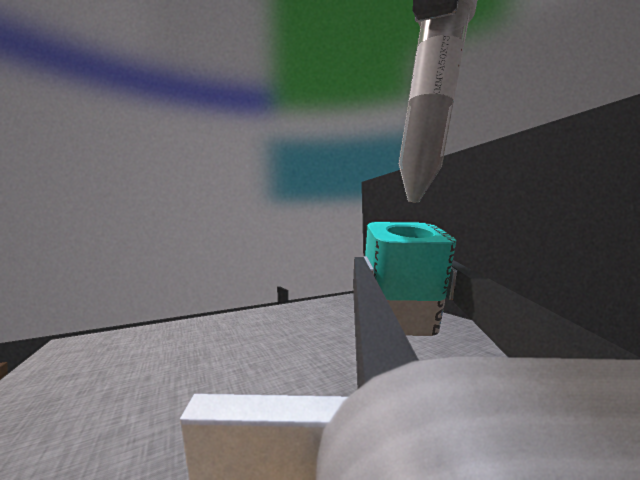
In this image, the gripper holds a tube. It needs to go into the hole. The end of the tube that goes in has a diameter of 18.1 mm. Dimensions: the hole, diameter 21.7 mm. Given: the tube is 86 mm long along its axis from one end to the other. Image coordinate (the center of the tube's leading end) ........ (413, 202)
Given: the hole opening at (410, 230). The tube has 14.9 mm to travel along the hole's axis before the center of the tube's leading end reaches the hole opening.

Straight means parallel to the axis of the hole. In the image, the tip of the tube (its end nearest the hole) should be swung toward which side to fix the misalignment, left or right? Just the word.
right
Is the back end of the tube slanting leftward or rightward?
It slants rightward.
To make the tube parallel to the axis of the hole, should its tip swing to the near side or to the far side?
Far side
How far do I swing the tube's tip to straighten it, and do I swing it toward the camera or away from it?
11.7°, away from the camera
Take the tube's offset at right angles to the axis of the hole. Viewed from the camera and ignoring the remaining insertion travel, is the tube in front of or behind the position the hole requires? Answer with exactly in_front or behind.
in_front
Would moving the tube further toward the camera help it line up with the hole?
No
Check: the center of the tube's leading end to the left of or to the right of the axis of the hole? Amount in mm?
0.2 mm left
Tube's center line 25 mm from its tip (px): (423, 144)
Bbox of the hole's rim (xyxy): [387, 224, 434, 237]
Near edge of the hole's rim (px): (409, 236)
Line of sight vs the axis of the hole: 74.9°
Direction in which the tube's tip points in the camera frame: [-0.12, 0.98, 0.14]
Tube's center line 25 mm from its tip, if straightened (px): (420, 143)
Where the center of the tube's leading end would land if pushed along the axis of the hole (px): (409, 233)
